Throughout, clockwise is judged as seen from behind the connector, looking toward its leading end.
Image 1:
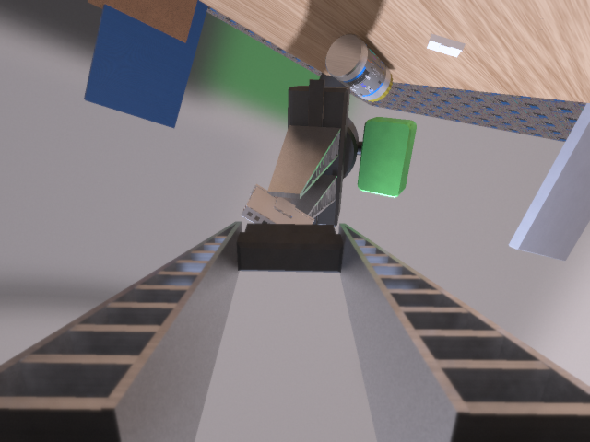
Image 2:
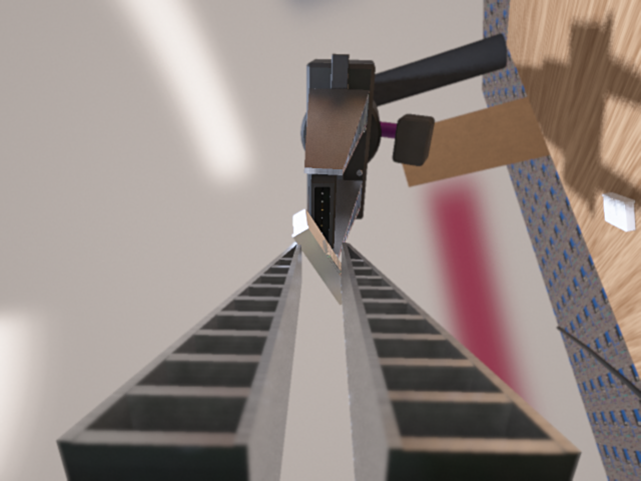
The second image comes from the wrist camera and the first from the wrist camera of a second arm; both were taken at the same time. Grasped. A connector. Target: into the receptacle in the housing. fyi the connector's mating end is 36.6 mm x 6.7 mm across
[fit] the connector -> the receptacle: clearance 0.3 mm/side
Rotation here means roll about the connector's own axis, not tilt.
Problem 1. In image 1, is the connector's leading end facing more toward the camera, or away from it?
Toward
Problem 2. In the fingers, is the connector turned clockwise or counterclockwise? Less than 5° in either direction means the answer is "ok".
Counterclockwise
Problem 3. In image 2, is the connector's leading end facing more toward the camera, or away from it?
Away
